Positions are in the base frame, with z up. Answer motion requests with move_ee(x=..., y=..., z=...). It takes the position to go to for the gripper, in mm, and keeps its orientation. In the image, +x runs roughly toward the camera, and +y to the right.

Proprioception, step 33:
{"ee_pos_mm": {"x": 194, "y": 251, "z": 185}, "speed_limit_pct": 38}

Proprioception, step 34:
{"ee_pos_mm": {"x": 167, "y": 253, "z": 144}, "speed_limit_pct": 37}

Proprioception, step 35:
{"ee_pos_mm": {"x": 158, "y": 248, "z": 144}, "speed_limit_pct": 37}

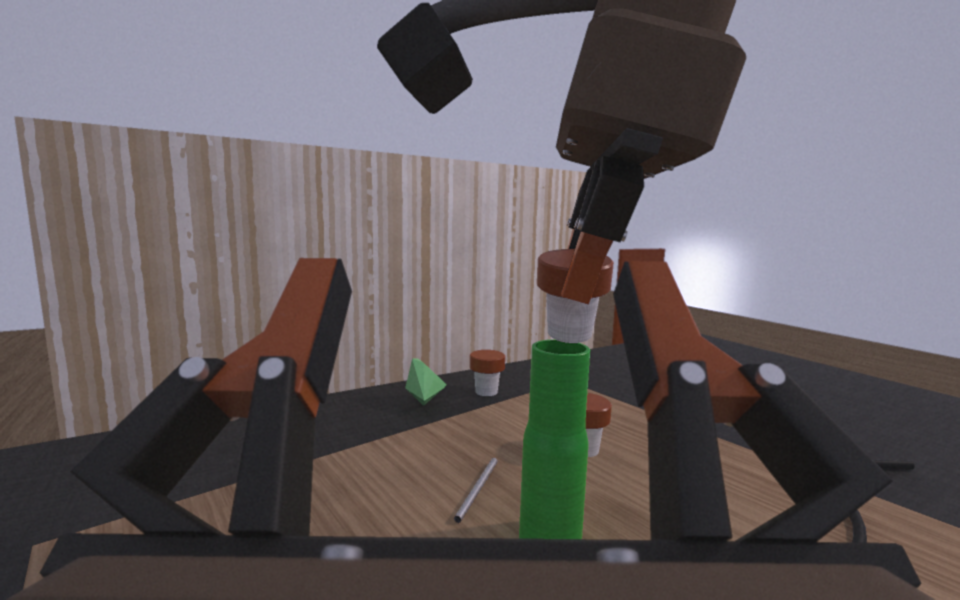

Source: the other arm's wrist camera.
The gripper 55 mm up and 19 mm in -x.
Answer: move_ee(x=139, y=248, z=199)
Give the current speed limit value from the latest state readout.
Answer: 37%
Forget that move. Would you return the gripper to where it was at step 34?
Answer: move_ee(x=167, y=253, z=144)
